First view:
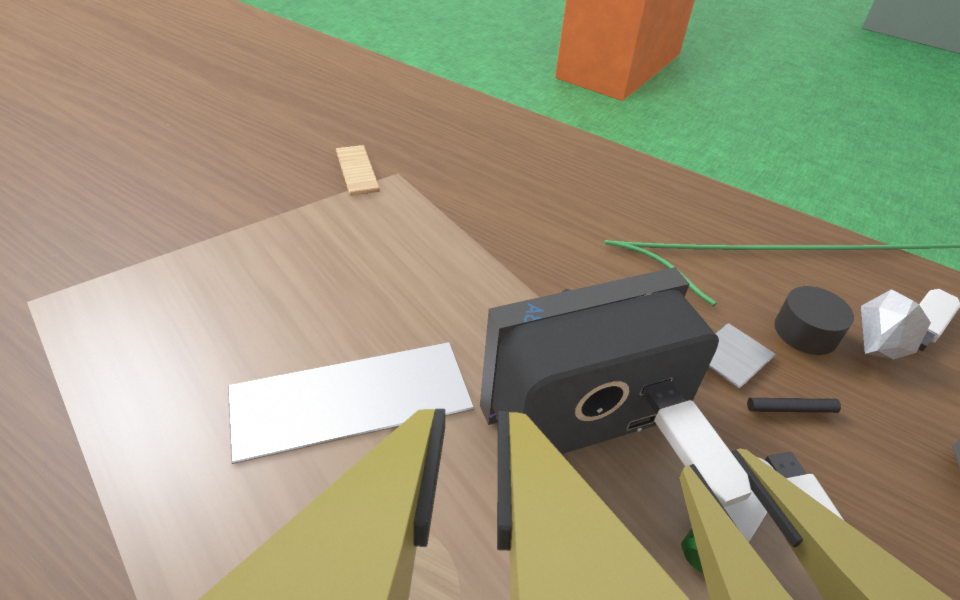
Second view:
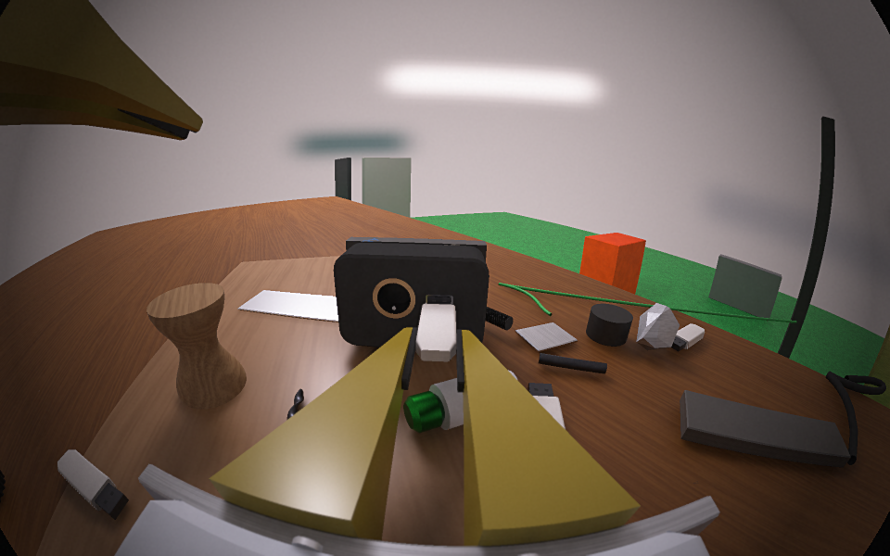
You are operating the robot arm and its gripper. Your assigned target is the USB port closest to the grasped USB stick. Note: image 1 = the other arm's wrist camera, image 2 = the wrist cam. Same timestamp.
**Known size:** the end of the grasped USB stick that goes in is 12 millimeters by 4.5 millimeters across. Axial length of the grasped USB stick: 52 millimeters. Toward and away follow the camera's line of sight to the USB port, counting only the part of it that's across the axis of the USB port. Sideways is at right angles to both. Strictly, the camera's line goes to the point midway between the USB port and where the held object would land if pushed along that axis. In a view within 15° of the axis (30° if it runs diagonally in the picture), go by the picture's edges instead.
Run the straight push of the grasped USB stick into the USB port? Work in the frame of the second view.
Yes. It's lined up and straight, so slide it straight in.
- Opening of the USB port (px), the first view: [656, 386]
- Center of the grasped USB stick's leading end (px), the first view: [656, 386]
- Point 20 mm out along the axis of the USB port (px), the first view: [684, 426]
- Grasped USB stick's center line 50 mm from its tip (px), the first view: [733, 495]
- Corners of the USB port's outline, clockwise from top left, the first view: [643, 386], [671, 378], [667, 386], [640, 394]
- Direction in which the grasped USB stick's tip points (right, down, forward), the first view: [-0.35, -0.66, 0.66]
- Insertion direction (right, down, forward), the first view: [-0.35, -0.66, 0.67]
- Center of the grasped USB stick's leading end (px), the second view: [439, 300]
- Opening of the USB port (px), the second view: [439, 300]
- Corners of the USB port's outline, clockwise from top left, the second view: [427, 295], [451, 296], [451, 305], [427, 304]
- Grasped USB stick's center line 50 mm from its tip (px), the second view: [435, 353]
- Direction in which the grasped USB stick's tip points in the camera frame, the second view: [0.03, -0.32, 0.95]
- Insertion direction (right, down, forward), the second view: [0.03, -0.32, 0.95]
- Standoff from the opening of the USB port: 0.2 mm
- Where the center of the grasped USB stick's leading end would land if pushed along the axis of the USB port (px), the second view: [439, 300]
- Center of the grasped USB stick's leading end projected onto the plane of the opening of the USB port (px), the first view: [656, 386]
